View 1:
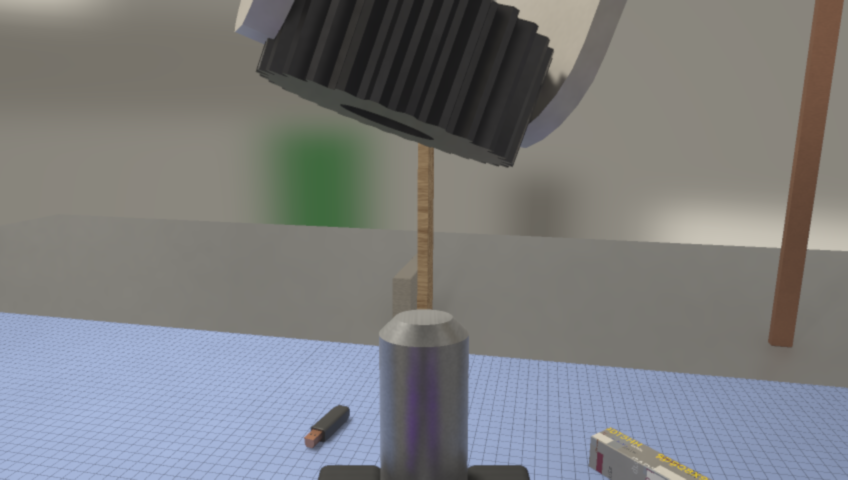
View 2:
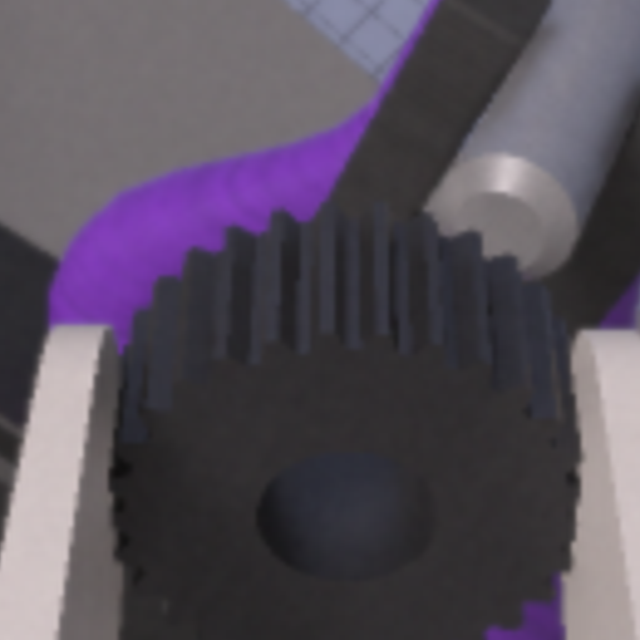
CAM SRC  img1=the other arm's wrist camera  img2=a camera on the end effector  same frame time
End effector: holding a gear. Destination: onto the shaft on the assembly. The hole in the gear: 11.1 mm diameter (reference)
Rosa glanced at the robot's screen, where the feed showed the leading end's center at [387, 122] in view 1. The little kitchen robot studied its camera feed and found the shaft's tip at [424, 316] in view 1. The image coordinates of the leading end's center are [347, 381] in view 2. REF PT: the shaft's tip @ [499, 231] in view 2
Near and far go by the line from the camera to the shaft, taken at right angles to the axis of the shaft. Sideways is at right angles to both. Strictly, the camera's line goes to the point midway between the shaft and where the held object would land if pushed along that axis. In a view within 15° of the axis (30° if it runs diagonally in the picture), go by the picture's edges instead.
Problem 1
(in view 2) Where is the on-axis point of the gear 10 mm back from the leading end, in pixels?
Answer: [347, 490]
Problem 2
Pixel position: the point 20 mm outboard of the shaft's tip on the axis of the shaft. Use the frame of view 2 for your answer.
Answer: [419, 381]
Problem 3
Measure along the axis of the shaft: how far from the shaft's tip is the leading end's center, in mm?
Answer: 22.5 mm
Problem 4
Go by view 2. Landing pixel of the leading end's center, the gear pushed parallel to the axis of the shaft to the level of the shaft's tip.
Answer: [445, 213]
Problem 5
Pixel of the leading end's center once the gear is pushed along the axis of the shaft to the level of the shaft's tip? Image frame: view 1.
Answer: [389, 319]
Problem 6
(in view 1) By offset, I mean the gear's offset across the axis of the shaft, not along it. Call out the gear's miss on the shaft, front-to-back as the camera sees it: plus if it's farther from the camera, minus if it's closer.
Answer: -1.0 mm
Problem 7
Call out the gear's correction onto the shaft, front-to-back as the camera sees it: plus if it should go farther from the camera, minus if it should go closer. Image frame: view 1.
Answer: +1.0 mm
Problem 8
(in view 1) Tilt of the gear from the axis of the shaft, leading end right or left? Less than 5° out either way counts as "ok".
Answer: left
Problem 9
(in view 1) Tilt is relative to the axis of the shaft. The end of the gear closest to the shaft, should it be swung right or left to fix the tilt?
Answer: It should be swung right.
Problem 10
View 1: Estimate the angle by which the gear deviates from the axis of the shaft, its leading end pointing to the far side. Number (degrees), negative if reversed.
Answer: -2.1
